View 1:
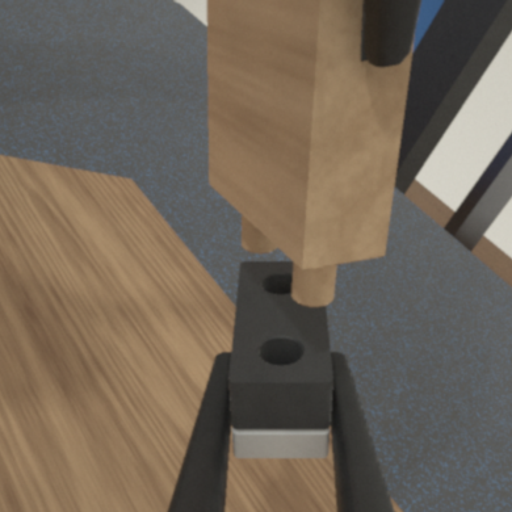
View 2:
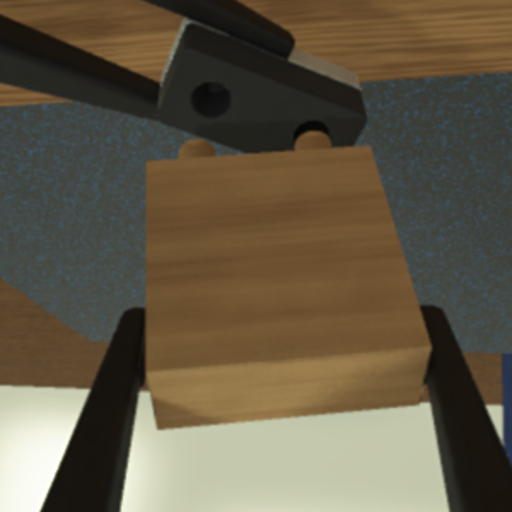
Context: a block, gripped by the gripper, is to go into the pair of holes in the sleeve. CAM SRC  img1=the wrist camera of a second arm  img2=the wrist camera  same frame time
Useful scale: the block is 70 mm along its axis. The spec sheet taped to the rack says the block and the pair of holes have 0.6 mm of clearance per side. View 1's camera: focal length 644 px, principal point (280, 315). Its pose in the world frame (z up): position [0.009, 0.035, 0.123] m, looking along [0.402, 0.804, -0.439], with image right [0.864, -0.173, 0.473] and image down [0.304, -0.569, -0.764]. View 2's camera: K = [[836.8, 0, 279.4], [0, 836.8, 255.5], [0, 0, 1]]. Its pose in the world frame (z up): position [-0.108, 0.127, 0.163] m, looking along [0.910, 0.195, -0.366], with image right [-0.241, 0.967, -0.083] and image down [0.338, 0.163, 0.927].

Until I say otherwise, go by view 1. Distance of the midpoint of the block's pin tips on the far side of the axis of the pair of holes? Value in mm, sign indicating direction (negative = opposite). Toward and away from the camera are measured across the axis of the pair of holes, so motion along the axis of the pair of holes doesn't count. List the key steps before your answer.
View 1: tip at (284, 270), pair of holes at (280, 314)
View 2: tip at (254, 148), pair of holes at (262, 119)
Let g be the gap along the axis, d the offset away from view 1's camera, and s the offset to the right in view 1
s ≈ 0.7 mm
In view 1 it looks 9.6 mm out along the axis: 0.82 g + 0.58 d = 9.6
In view 2 it looks -2.2 mm across the axis (right is positive): 0.9 d - 0.45 s = -2.2
Solving: g = 13.2 mm, d = -2.1 mm
=> -2.1
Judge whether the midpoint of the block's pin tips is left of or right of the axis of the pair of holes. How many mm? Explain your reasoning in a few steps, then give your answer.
Tip at (284, 270), pair of holes at (280, 314)
Gap along the axis ≈ 13.2 mm
Pushed straight in, it lands at (283, 319)
Its miss has a component of 3.0 px right
Scale that way ≈ 4.25 px/mm
Offset = 3.0 / 4.25 = 0.7 mm
=> right, 0.7 mm
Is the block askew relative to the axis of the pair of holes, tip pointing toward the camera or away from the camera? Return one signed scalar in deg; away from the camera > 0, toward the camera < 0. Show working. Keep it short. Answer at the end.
Tip at (284, 270)
50 mm back along its center line: (296, 25)
If it were straight, that would be at (284, 29)
The difference has a component of 5.6 px away from the camera
At about 1.18 px/mm, that's 5.6 / 1.18 = 4.7 mm
Its rear end leans asin(4.7 / 50) = 5° that way, so its tip points toward the camera
=> -5
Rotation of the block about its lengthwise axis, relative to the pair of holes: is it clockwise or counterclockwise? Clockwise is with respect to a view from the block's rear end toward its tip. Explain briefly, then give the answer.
Across its tip, its midline runs from (266, 273) to (300, 268)
Matched to the pair of holes, that would run from (265, 270) to (302, 271)
So it's rolled about 25° counterclockwise
=> counterclockwise
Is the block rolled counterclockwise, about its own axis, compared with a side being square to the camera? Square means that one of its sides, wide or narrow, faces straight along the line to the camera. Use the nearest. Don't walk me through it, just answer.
yes
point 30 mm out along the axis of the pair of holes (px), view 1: (280, 197)
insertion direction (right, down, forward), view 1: [0.00, 0.82, 0.58]
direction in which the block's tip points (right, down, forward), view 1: [-0.04, 0.87, 0.50]
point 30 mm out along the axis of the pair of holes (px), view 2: (266, 191)
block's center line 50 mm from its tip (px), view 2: (278, 306)
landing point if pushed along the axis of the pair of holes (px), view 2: (253, 118)
